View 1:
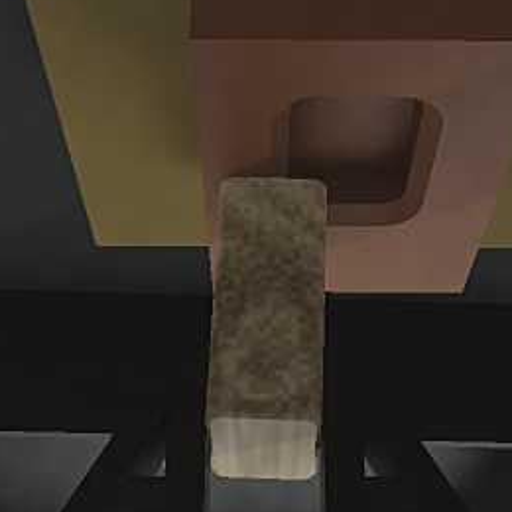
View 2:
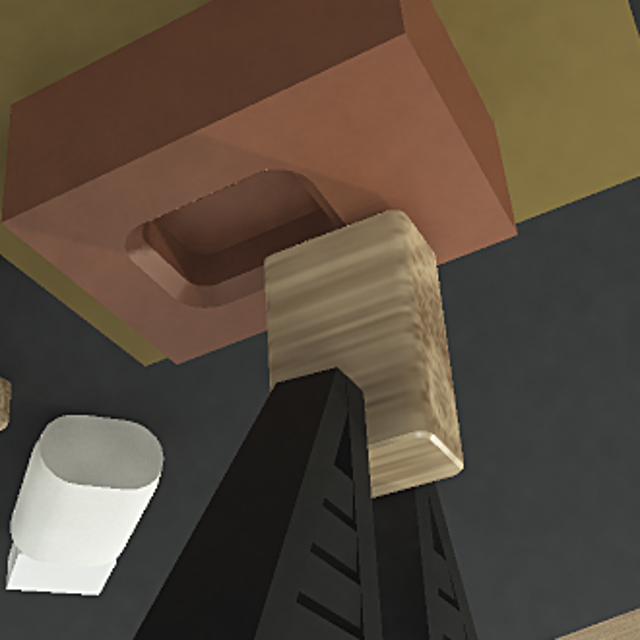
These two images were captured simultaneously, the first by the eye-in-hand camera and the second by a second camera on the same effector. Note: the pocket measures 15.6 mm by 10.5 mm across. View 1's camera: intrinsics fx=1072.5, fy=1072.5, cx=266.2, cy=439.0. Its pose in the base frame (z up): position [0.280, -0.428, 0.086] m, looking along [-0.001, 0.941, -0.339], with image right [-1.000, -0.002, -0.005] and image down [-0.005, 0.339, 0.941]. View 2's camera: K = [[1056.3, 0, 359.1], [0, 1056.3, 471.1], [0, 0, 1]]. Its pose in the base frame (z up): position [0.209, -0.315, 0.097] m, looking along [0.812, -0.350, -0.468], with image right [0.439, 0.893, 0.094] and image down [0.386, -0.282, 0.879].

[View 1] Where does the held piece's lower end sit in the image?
(273, 221)

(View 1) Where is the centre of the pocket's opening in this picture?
(351, 167)

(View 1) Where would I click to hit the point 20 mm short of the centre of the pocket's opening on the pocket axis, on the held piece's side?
(357, 389)

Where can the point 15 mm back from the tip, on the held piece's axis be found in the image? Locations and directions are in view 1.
(266, 372)

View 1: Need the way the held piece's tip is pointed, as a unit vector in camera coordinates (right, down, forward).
[0.04, -0.93, 0.37]

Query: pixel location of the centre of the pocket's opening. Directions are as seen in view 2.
(239, 244)

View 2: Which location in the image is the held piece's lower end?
(349, 257)

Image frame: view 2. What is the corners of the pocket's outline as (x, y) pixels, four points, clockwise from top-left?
(131, 242), (286, 175), (343, 245), (199, 303)

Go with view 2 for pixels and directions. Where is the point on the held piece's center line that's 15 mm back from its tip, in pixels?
(363, 400)

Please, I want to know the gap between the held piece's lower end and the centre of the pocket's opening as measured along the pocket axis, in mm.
0.5 mm

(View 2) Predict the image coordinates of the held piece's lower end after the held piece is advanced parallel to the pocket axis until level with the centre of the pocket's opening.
(349, 253)

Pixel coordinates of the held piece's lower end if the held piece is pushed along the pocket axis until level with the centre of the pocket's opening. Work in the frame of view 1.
(273, 217)

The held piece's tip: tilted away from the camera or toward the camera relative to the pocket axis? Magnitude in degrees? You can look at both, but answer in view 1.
away, 1.9 degrees

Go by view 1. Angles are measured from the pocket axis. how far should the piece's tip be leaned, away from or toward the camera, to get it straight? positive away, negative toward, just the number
-1.9°

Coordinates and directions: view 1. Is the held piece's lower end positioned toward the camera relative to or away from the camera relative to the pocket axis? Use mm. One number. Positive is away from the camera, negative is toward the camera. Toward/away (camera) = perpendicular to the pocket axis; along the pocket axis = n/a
7.5

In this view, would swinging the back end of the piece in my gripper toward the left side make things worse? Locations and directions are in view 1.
Yes

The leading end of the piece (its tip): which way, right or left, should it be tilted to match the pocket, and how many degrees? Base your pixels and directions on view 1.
Left, 1.9°

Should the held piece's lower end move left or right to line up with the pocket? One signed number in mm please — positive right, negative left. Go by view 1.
6.8

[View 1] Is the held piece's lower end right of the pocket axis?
no

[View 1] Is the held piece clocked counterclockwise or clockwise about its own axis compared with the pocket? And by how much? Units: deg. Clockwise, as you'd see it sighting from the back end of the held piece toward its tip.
counterclockwise, 0.2 degrees
